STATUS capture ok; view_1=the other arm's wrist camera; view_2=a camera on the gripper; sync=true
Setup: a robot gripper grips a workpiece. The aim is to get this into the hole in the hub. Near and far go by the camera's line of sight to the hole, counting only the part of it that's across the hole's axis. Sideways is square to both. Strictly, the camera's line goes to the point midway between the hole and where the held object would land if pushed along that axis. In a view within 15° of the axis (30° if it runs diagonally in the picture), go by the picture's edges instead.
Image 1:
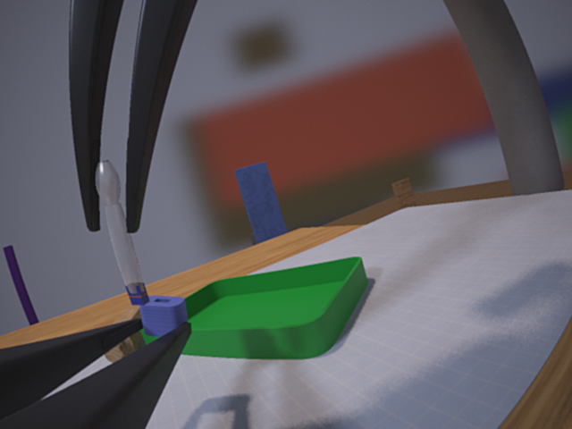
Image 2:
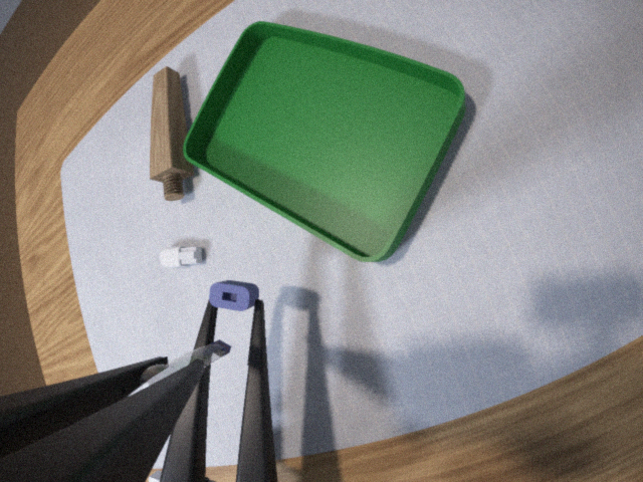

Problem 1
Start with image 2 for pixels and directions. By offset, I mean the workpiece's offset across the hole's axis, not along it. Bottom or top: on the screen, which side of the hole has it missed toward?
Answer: bottom
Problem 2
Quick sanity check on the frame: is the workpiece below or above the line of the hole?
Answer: Below
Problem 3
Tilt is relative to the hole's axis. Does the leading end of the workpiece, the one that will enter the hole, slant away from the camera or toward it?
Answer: toward
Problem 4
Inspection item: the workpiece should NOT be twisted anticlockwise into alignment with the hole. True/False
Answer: False
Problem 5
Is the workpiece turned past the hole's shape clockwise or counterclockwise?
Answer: clockwise
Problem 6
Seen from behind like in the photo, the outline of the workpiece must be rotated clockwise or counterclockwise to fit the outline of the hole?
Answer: counterclockwise
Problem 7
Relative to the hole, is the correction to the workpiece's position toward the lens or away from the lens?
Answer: Toward the lens
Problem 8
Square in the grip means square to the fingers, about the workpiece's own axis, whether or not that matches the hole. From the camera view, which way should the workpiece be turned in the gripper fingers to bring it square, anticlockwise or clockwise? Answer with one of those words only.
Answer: anticlockwise
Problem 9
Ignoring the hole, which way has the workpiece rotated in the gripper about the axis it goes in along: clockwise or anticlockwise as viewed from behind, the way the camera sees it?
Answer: clockwise
